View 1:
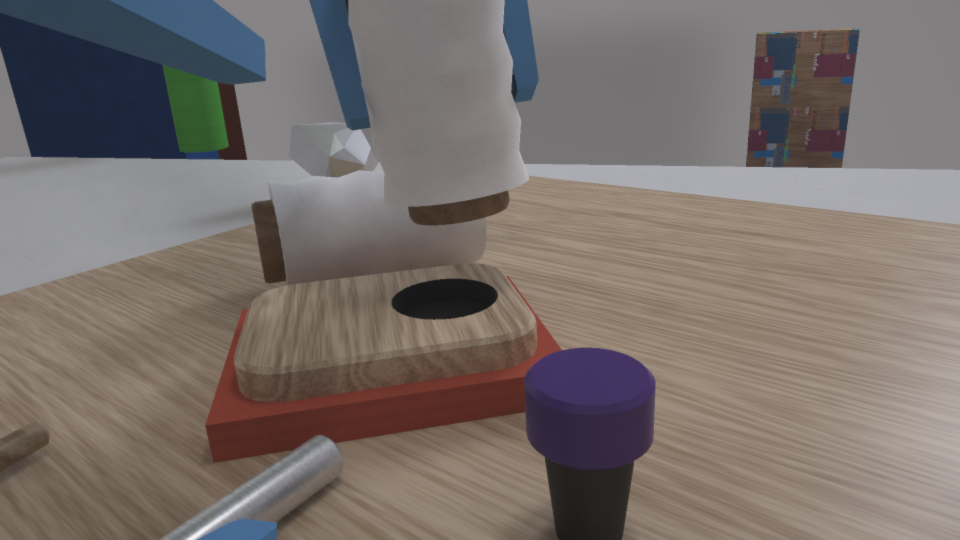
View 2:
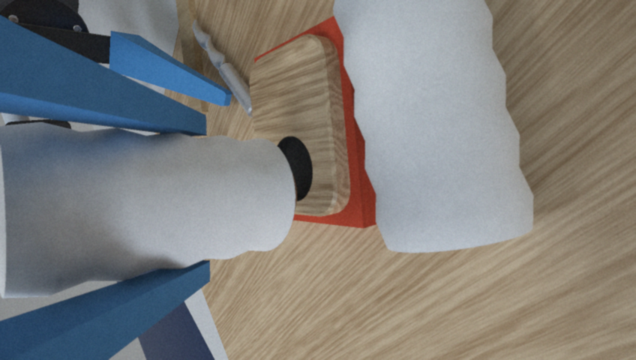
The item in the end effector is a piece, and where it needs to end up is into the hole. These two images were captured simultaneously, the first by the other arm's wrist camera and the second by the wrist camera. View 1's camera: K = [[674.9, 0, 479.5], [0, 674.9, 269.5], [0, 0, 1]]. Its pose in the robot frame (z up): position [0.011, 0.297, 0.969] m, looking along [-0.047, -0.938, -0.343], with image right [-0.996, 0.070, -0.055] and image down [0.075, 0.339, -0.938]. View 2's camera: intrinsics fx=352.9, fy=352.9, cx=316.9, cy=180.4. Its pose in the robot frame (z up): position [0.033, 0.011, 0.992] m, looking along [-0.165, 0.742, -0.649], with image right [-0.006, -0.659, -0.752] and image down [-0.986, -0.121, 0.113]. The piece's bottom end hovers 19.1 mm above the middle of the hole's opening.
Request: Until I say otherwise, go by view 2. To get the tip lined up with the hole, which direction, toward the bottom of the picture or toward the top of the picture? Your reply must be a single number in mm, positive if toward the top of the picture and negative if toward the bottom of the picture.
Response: 8.6
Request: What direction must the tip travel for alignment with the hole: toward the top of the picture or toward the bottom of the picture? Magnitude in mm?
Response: Up, 8.6 mm
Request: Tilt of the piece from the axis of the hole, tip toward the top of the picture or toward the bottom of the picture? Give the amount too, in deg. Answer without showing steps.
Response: Down, 5°
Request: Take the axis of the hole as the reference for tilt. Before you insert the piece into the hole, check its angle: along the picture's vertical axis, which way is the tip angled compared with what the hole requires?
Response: Down
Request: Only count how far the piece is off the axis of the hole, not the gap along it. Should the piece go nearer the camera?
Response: No
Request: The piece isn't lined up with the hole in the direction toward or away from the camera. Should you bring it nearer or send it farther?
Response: Farther
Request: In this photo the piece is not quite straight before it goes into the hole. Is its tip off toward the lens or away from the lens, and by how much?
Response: Away from the lens, 5°
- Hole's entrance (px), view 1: (444, 297)
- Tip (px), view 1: (460, 212)
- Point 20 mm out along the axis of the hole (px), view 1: (438, 224)
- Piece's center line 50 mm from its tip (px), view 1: (428, 20)
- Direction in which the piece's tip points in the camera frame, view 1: [0.15, 0.95, 0.28]
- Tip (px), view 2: (273, 193)
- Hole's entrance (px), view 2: (291, 169)
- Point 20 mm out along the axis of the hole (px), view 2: (250, 173)
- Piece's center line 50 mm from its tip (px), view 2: (123, 203)
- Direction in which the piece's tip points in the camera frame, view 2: [0.70, -0.03, 0.71]
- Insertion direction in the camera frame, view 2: [0.75, -0.11, 0.65]
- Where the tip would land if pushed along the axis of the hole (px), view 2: (312, 187)
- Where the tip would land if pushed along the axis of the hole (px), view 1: (464, 277)
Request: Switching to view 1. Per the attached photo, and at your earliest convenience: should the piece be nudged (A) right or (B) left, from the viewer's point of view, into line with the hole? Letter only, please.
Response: B
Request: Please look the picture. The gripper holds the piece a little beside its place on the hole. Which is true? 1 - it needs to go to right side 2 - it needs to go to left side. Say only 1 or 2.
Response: 2
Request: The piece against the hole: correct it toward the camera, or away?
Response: toward the camera
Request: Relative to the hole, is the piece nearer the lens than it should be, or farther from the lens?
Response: Farther
